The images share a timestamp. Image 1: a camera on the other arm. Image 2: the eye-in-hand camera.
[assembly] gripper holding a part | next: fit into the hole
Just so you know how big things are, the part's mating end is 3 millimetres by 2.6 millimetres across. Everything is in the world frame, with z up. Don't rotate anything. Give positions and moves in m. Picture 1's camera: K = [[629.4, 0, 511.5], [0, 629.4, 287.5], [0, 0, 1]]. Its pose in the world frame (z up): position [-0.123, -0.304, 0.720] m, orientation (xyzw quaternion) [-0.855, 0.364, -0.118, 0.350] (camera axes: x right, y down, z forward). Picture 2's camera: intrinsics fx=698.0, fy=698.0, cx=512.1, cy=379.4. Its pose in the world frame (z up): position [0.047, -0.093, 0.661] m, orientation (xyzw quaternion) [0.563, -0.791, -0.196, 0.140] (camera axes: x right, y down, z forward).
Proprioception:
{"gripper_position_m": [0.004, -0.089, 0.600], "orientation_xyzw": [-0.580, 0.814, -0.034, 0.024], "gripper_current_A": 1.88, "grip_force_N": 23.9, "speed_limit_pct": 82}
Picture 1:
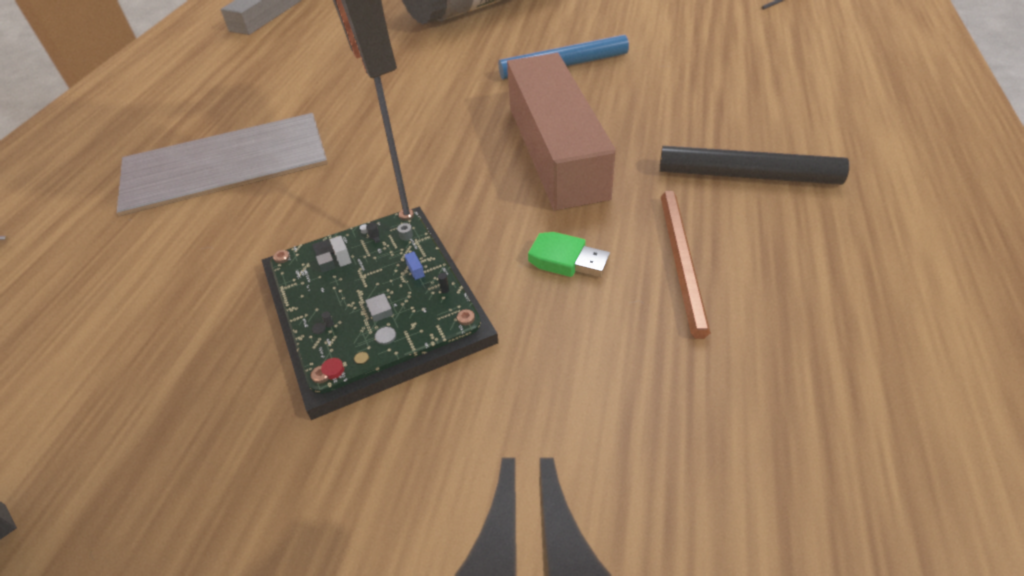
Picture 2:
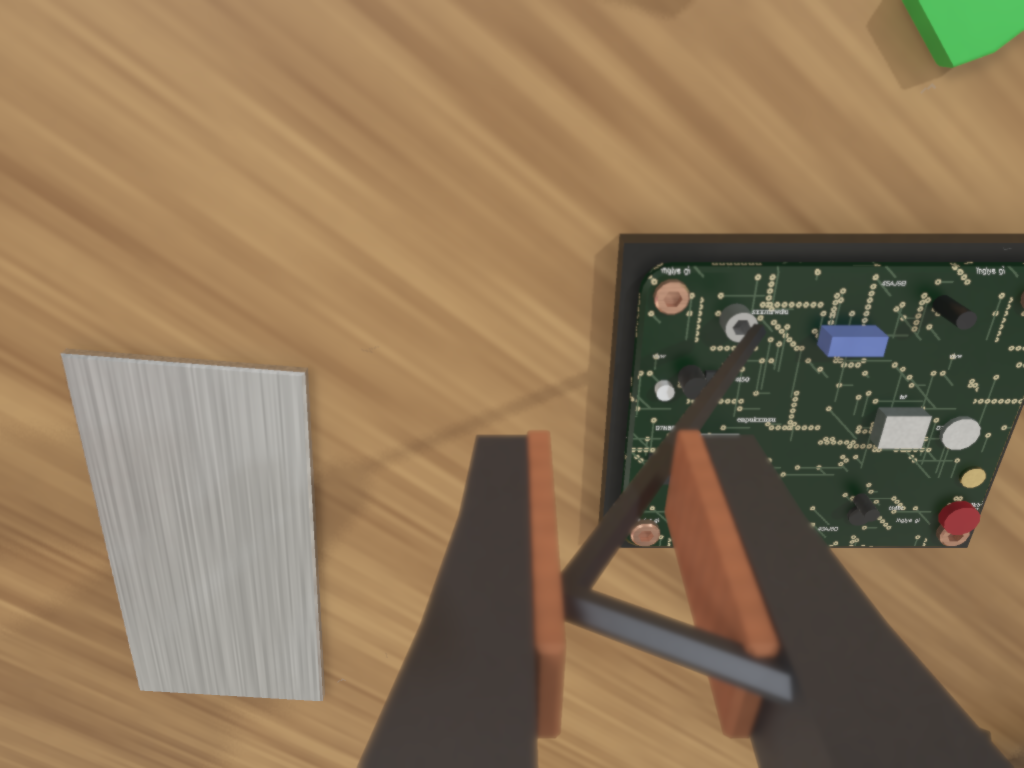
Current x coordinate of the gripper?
0.004 m
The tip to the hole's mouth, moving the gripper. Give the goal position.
[0.002, -0.088, 0.593]
